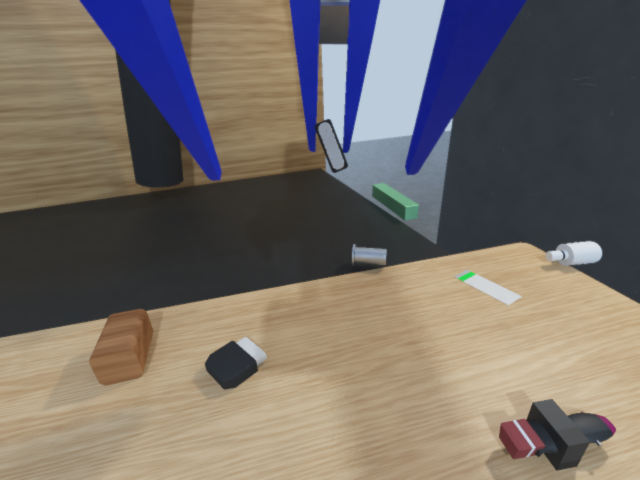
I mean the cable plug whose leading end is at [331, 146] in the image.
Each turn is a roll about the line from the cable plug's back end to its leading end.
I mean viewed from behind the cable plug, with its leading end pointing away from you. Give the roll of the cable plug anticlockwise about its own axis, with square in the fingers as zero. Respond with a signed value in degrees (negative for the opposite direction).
-24
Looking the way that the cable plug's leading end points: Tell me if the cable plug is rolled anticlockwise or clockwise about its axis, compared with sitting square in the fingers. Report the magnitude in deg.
clockwise, 24°
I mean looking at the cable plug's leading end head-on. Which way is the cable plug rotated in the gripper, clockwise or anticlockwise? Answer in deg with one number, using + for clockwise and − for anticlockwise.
-24
